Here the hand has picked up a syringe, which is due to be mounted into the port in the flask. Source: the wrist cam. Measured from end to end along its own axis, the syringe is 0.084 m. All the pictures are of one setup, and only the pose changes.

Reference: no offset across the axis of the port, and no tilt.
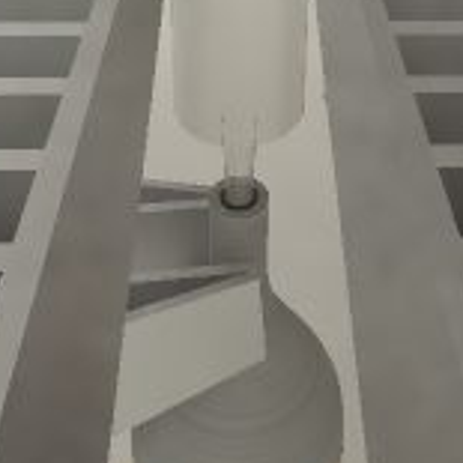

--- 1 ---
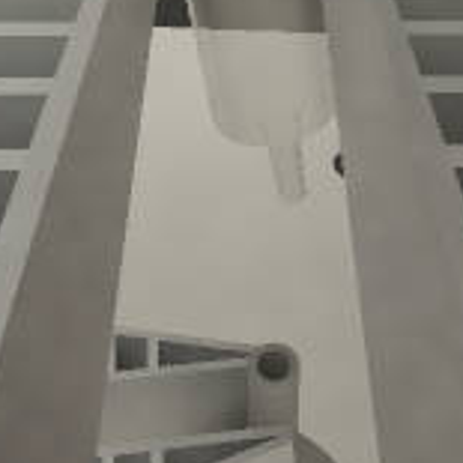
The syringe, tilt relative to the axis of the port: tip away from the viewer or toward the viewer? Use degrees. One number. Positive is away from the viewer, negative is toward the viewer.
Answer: 0

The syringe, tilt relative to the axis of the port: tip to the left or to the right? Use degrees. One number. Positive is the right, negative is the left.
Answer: 9
